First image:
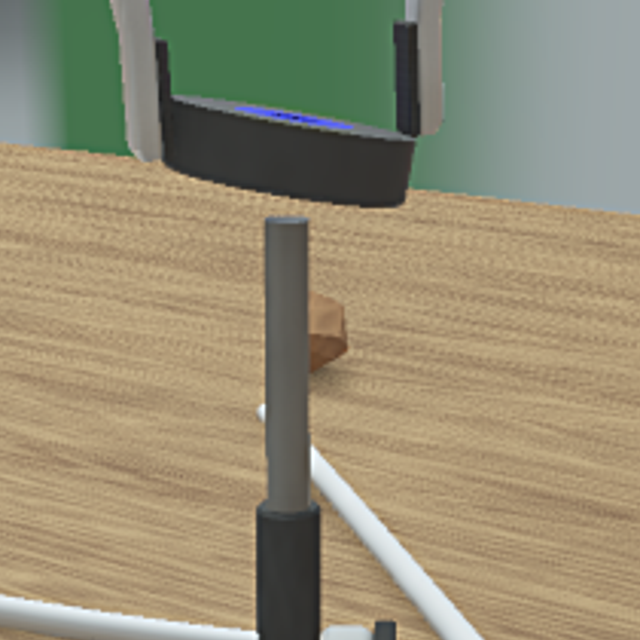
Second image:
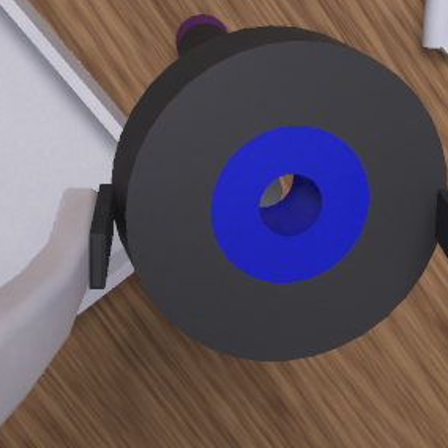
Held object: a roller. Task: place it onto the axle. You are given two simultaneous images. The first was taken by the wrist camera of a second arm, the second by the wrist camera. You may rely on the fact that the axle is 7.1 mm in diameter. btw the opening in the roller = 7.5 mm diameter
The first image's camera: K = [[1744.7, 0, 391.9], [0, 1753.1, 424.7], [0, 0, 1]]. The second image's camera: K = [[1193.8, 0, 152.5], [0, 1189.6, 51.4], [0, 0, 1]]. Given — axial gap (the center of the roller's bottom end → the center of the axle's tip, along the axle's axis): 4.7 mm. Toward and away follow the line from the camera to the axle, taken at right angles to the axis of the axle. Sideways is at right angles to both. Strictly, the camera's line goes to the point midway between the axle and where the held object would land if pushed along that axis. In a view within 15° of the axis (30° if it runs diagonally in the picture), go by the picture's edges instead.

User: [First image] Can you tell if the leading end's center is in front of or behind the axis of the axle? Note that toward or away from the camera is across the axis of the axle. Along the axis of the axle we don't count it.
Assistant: Behind
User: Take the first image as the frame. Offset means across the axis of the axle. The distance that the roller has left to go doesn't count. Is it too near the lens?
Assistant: No
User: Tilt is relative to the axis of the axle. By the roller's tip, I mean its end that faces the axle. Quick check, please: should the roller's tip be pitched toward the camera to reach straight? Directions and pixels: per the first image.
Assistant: No
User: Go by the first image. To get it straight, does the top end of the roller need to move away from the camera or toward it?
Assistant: Toward
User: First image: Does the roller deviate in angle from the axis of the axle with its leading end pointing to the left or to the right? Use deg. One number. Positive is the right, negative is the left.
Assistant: -9
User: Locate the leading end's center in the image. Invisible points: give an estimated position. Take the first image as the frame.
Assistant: (283, 185)
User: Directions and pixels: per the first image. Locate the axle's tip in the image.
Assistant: (286, 219)
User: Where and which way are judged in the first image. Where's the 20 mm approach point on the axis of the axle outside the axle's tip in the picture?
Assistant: (285, 87)
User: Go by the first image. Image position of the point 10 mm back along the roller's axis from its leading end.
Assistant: (293, 120)
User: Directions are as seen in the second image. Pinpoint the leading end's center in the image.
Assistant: (264, 178)
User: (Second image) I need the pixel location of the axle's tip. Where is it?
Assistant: (254, 191)
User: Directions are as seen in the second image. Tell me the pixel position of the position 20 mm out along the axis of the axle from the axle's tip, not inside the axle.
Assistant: (274, 249)
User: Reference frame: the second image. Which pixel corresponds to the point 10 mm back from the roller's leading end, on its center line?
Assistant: (289, 203)
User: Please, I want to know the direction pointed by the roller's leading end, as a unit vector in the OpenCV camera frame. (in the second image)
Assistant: [-0.20, -0.20, 0.96]
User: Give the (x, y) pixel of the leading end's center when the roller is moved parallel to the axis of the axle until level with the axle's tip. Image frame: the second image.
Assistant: (259, 166)
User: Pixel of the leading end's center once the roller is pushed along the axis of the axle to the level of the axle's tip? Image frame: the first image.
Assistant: (283, 215)
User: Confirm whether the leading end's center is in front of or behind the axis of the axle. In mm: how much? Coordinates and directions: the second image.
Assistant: In front, 2.9 mm
